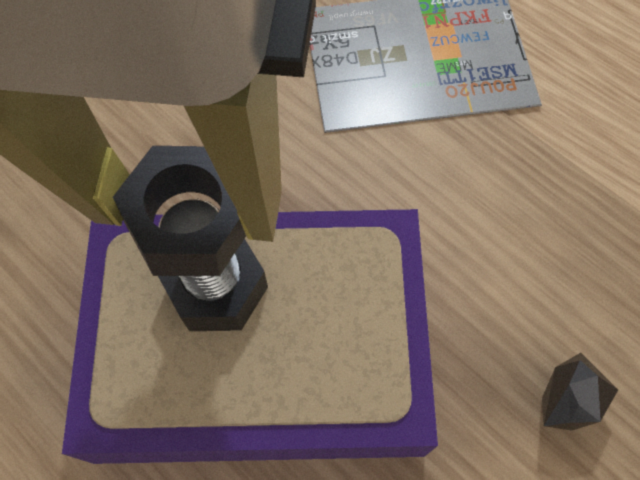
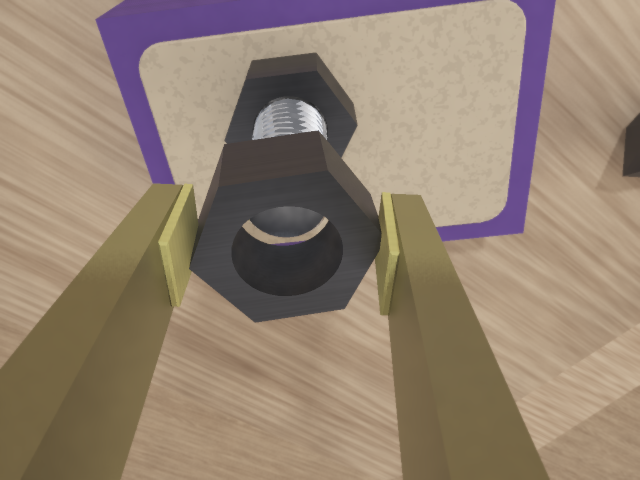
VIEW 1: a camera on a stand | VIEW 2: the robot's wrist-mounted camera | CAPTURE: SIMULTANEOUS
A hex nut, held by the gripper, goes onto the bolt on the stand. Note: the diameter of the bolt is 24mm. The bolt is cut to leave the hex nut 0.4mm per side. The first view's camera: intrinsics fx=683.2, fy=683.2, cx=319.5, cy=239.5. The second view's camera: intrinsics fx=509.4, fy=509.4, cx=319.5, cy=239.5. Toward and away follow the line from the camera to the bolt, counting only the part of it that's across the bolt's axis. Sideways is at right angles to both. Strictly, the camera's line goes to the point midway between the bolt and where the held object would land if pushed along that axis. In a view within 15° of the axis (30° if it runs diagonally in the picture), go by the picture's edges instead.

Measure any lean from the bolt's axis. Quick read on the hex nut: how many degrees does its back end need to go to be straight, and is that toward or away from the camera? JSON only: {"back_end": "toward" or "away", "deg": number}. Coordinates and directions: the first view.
{"back_end": "away", "deg": 2}
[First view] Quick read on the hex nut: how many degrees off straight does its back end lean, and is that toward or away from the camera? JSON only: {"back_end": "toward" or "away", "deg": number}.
{"back_end": "toward", "deg": 2}
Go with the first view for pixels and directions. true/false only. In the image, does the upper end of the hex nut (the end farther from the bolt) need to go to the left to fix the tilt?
true
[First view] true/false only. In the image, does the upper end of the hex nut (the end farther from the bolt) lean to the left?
false
